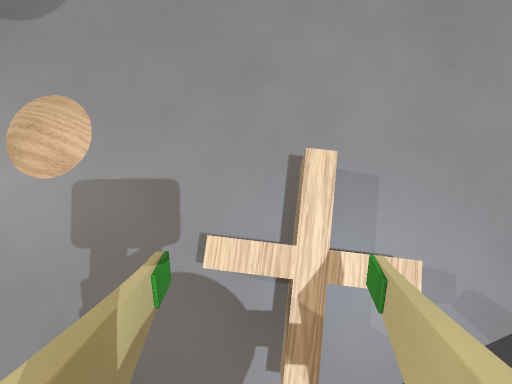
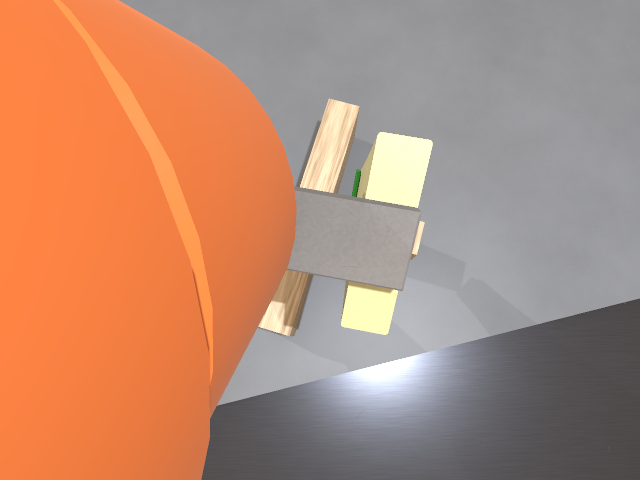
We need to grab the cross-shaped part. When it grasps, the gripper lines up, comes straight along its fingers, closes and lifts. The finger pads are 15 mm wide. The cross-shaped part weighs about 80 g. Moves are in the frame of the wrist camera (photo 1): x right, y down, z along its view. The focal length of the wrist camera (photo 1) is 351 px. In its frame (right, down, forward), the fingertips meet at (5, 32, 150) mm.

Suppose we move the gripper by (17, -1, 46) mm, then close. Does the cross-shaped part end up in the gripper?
No.
